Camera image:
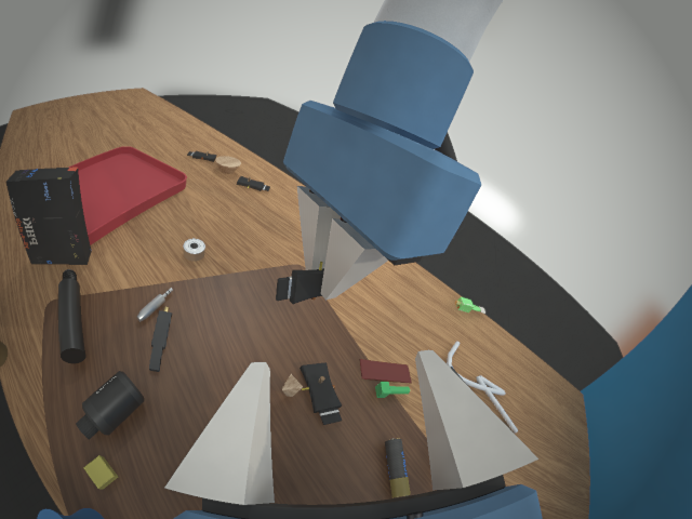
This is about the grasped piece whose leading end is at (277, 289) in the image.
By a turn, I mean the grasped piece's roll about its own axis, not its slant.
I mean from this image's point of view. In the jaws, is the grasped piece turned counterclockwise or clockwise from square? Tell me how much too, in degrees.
15 degrees counterclockwise
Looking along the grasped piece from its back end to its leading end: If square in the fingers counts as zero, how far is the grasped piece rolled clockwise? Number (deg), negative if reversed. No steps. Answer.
15
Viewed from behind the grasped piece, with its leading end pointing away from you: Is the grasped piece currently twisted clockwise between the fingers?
Yes
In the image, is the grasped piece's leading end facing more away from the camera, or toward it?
Toward
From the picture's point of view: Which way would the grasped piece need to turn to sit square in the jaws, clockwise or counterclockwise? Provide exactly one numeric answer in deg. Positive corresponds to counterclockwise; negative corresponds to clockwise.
-15
